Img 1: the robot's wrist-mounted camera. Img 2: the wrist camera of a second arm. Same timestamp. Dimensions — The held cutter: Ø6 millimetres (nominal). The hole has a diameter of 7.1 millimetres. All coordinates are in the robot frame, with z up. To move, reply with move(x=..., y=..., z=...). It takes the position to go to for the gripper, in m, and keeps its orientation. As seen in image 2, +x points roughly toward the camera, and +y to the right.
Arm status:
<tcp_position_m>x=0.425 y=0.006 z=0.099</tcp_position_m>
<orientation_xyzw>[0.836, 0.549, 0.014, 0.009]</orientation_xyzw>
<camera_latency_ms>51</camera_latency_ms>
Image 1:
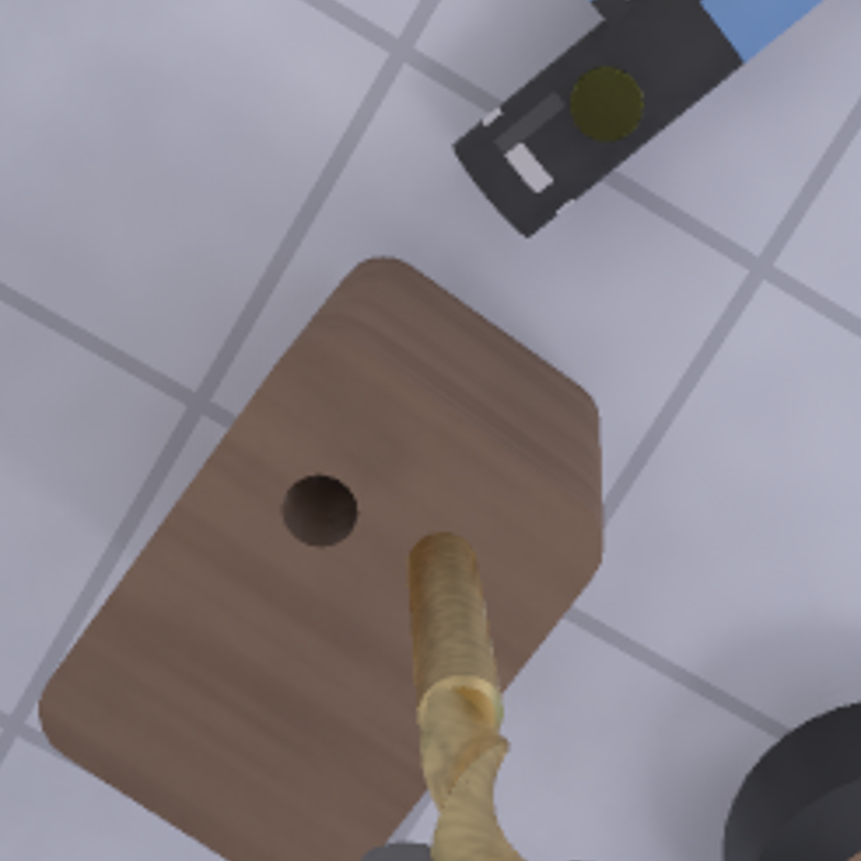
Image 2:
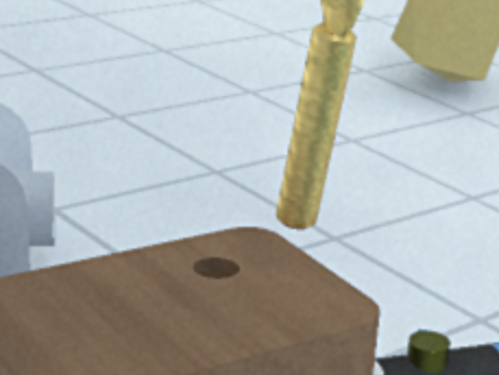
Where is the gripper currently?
x=0.425 y=0.006 z=0.099
